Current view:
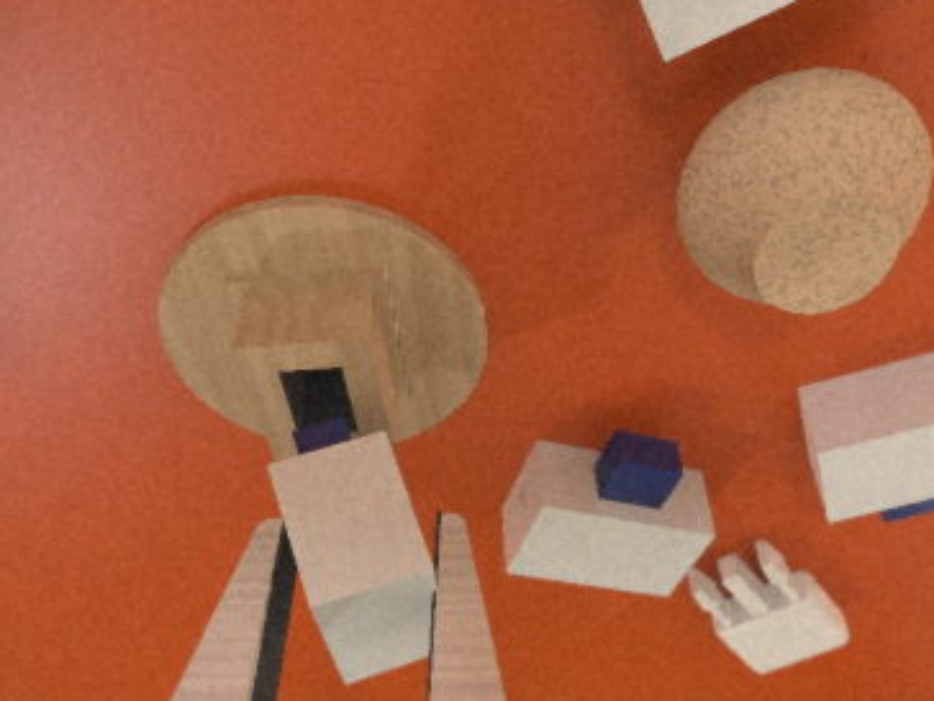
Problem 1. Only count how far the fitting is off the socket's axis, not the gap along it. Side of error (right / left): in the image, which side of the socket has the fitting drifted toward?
Right
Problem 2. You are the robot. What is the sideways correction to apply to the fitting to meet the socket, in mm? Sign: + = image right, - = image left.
-1.0 mm
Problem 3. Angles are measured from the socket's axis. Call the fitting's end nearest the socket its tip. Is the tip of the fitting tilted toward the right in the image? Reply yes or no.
no
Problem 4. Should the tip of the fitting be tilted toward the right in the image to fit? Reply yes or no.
yes
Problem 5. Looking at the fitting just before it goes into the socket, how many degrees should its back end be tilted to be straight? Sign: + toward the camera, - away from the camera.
+10°
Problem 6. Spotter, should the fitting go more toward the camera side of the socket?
Yes
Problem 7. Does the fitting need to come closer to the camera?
Yes.
